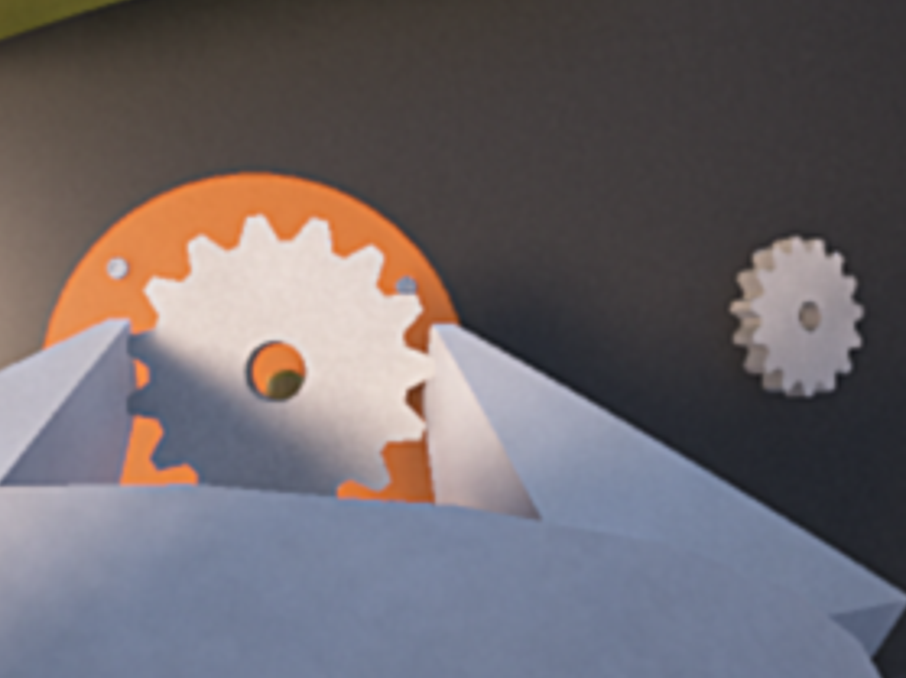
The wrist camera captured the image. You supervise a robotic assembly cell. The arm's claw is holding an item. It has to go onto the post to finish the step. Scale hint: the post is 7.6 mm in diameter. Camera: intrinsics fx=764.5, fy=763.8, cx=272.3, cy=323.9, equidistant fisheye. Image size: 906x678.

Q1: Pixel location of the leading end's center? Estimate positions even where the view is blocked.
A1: (281, 371)

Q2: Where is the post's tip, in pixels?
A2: (287, 392)

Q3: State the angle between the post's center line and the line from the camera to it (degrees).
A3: 3.2°

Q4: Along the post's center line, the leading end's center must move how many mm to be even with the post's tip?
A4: Unclear from nearly end-on: about 14 to 28 mm. A look from the side would settle it.

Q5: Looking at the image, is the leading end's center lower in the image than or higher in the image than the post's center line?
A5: higher

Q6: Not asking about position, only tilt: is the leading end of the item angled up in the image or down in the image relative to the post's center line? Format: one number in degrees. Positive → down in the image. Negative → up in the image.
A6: 1.0

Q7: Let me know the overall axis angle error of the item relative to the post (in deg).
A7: 6.5°
